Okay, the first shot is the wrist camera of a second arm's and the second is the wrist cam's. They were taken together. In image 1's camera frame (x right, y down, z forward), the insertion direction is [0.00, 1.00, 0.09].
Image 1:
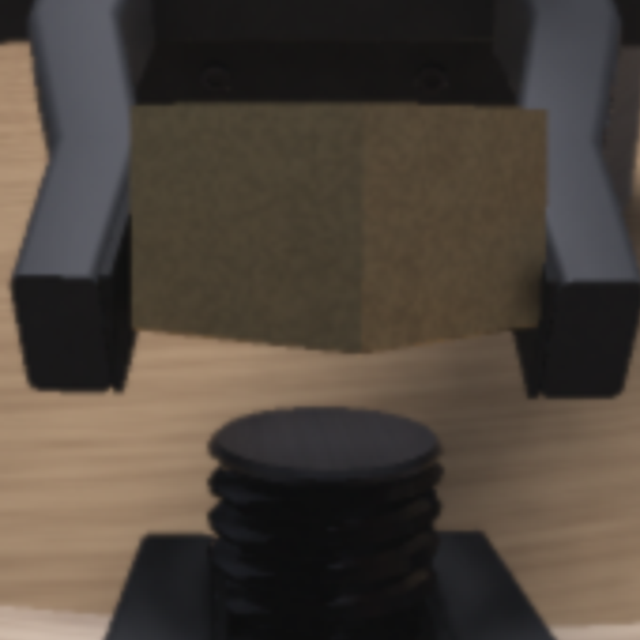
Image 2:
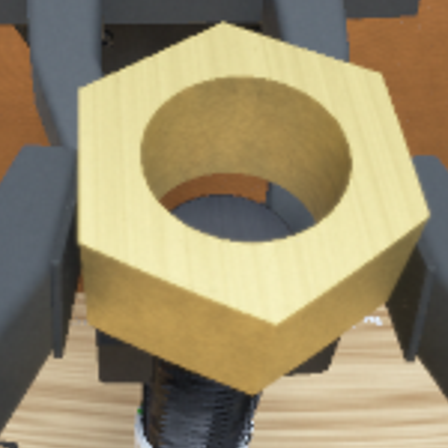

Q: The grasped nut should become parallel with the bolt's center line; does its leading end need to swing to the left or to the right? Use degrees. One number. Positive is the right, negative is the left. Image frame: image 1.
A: 0
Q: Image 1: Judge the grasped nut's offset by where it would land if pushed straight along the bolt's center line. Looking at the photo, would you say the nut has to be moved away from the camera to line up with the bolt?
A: No
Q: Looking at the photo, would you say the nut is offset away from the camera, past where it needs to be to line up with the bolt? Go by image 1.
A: Yes
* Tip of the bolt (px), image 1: x=326, y=435
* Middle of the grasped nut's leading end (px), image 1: x=328, y=309
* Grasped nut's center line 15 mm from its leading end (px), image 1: x=329, y=131
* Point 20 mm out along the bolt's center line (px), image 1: x=330, y=191
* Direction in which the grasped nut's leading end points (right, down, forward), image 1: [0.00, 1.00, 0.09]
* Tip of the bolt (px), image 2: x=224, y=253
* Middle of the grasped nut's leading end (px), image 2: x=231, y=245
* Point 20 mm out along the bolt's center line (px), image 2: x=239, y=157
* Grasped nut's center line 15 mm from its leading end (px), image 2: x=244, y=165
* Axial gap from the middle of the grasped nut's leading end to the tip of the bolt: 10 mm
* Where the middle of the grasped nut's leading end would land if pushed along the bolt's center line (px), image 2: x=224, y=286
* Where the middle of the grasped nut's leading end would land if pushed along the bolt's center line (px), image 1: x=325, y=419
